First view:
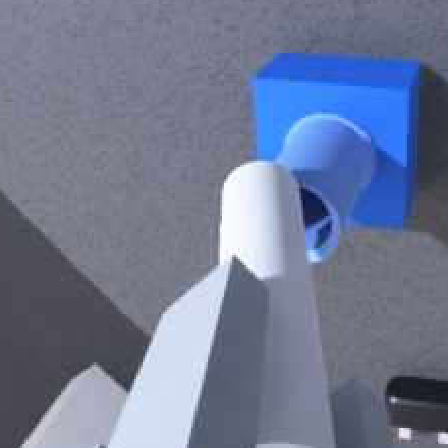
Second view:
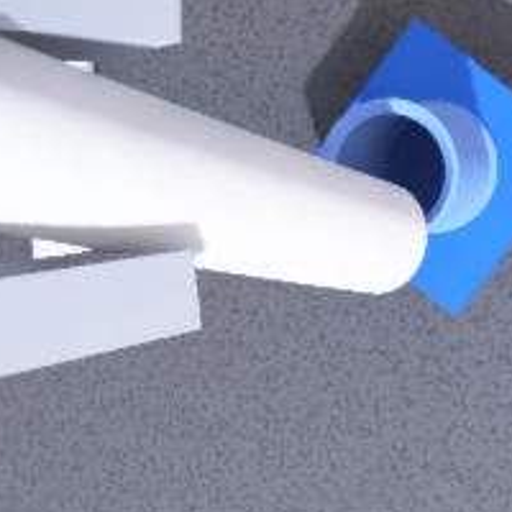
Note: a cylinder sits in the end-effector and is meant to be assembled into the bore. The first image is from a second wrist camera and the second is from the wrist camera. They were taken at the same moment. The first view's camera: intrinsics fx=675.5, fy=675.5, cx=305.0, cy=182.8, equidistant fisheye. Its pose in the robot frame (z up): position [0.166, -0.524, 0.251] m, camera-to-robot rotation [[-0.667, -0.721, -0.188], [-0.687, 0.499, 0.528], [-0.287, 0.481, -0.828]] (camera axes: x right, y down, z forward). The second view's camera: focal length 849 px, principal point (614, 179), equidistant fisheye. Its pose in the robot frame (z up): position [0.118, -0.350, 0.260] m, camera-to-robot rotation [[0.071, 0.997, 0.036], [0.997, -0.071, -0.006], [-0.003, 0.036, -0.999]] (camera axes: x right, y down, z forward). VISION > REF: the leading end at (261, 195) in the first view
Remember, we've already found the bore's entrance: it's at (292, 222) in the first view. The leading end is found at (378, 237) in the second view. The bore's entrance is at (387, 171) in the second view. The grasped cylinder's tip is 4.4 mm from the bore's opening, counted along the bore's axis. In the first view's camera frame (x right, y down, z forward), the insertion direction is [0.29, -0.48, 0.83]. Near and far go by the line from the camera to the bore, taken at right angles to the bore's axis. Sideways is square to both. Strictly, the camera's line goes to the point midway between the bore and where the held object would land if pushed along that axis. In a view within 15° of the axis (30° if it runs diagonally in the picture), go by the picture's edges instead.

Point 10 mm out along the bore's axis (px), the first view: (282, 239)
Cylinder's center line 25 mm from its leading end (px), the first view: (263, 240)
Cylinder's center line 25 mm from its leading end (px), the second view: (309, 220)
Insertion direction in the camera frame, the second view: [0.00, -0.04, 1.00]
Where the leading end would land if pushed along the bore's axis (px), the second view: (384, 235)
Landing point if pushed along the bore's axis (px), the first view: (266, 188)
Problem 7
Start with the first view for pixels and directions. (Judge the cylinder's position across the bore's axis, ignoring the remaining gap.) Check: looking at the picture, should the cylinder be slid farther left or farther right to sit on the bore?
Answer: Farther right
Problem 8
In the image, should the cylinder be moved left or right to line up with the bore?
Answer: Right
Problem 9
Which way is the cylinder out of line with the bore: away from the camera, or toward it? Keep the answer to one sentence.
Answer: It is out of line toward the camera.
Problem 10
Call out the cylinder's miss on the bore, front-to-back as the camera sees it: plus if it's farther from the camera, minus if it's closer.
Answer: -6.1 mm
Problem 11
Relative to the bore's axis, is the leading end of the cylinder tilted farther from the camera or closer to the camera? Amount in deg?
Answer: 11° farther
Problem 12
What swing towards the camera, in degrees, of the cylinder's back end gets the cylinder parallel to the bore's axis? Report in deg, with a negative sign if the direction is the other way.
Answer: -11
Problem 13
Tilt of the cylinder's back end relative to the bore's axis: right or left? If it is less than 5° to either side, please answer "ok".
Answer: Right
